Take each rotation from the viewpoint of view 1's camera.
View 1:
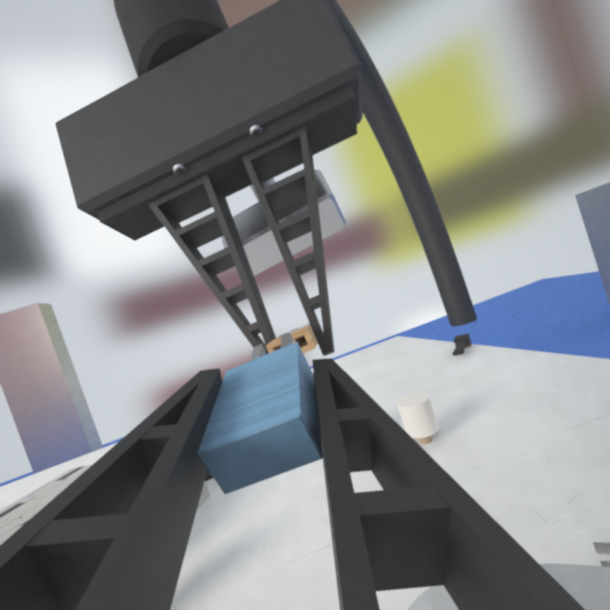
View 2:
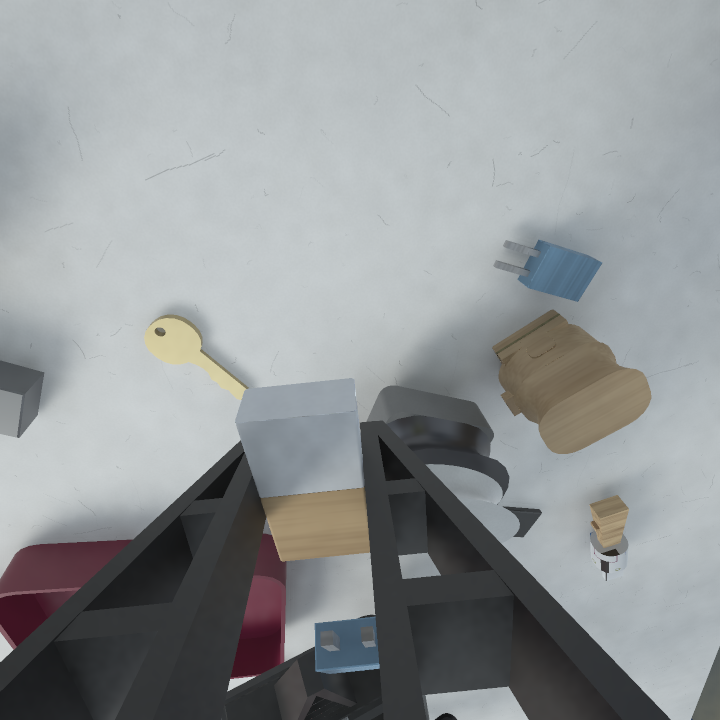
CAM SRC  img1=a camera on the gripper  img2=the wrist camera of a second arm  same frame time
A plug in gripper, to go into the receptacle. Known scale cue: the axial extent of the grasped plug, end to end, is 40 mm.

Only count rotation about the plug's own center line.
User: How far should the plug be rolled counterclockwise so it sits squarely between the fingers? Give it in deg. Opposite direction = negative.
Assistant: -19

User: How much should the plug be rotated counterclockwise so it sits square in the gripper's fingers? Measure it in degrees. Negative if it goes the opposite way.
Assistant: -19

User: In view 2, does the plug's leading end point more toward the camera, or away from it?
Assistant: toward
